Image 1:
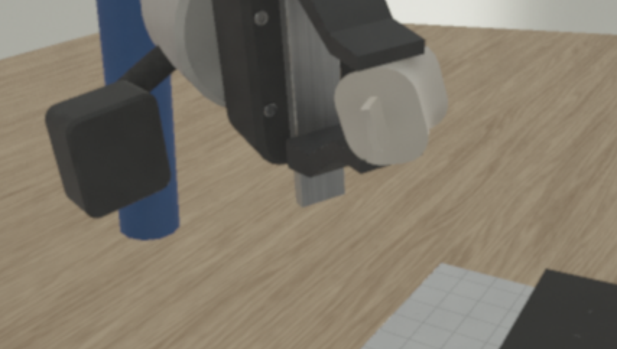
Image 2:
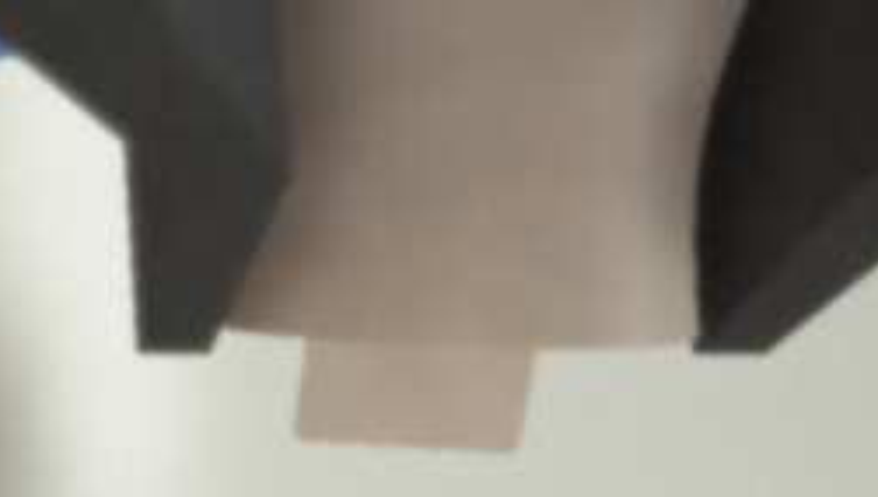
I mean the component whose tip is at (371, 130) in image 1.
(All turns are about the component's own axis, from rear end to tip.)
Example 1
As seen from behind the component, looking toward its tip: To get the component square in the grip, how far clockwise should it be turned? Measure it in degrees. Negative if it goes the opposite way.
-16
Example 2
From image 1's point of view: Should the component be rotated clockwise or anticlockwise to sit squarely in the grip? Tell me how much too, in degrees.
Clockwise, 16°
